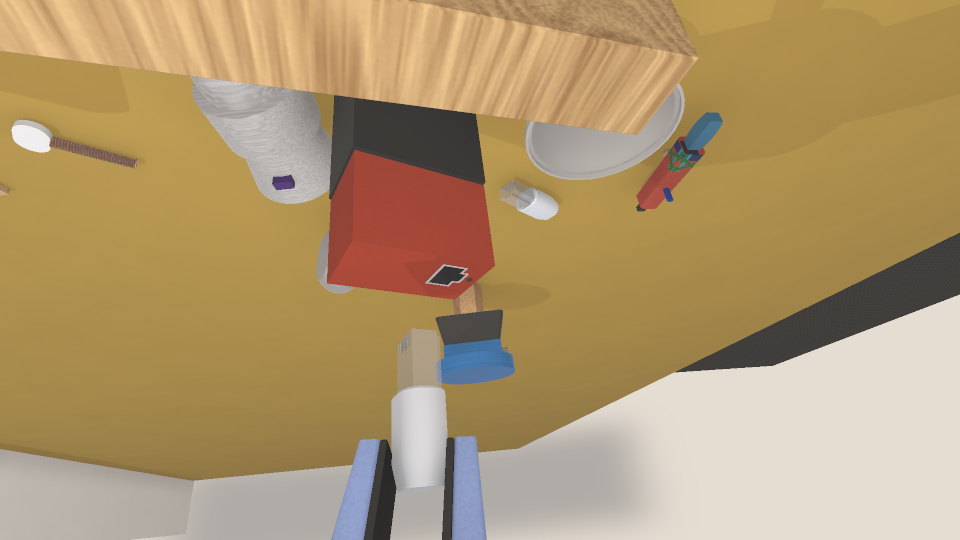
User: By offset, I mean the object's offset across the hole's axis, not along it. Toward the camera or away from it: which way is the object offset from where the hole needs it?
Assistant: Toward

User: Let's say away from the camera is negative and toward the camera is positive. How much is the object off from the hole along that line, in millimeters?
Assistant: +14.3 mm

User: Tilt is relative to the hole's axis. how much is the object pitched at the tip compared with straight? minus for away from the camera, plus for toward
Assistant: -3°

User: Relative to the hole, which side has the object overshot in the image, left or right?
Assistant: Left

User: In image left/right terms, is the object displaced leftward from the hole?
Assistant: Yes
